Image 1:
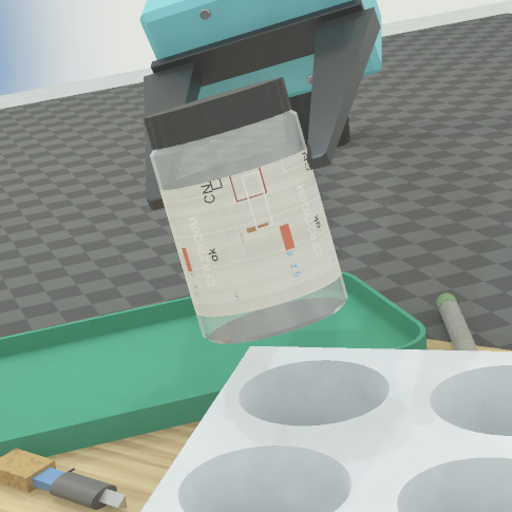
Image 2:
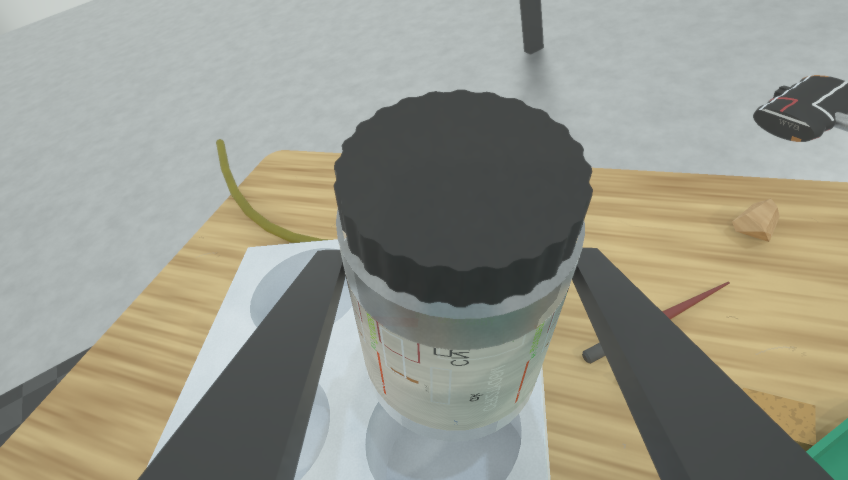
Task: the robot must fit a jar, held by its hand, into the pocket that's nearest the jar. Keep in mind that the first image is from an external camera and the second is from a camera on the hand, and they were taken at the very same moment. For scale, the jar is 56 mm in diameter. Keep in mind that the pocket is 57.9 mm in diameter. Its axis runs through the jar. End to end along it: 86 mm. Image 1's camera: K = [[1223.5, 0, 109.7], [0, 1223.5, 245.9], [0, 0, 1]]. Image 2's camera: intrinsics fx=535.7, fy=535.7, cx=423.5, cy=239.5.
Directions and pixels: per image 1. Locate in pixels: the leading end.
[275, 319]
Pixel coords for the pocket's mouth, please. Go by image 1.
[313, 391]
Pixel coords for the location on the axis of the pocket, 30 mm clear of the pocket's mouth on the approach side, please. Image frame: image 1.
[305, 319]
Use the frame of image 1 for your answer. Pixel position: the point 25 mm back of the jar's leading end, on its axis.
[257, 256]
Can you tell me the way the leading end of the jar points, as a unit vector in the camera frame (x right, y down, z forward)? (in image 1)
[0.29, 0.95, 0.12]
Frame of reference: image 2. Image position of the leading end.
[451, 358]
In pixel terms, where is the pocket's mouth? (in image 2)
[441, 430]
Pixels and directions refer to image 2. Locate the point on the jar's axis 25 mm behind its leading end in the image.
[453, 319]
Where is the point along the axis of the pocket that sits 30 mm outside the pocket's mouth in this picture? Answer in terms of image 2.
[424, 387]
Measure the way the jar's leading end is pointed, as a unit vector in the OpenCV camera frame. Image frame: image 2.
[0.02, 0.63, 0.78]
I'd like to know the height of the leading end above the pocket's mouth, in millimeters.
33.4 mm
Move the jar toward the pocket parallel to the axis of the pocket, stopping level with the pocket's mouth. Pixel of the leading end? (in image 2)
[467, 408]
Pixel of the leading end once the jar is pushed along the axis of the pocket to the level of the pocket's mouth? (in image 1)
[284, 400]
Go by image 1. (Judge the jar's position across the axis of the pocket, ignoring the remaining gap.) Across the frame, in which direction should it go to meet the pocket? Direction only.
right
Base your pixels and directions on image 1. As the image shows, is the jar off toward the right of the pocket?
No
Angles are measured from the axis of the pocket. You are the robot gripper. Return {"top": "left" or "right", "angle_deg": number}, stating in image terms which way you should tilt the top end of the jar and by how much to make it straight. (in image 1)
{"top": "right", "angle_deg": 10}
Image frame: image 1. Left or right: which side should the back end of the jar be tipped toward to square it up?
Right
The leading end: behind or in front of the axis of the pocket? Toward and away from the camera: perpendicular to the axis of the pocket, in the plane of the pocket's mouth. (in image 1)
in front
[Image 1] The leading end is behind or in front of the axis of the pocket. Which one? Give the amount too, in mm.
in front, 5.9 mm
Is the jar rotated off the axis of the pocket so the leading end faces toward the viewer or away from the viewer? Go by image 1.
toward
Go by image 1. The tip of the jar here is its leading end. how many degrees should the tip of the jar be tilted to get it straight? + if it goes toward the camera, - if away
-9°
